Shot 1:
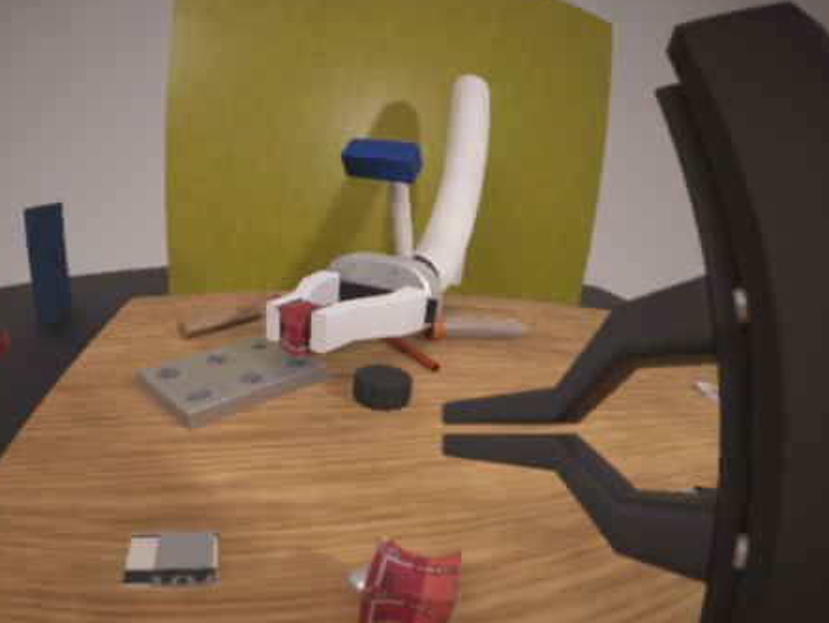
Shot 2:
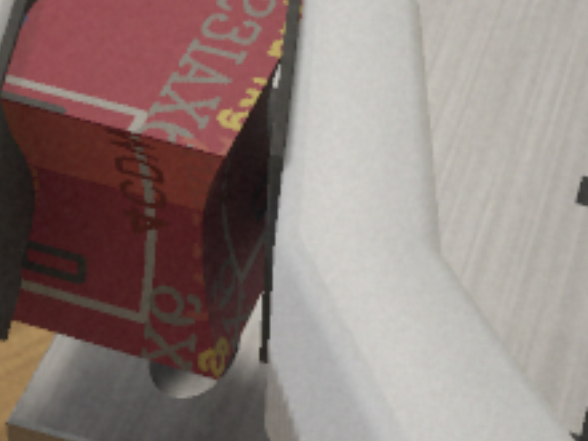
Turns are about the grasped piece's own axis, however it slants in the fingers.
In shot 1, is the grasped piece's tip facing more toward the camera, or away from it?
away
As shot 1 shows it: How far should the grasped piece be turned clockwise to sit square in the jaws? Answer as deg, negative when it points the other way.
-14.6
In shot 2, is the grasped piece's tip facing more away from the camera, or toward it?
away
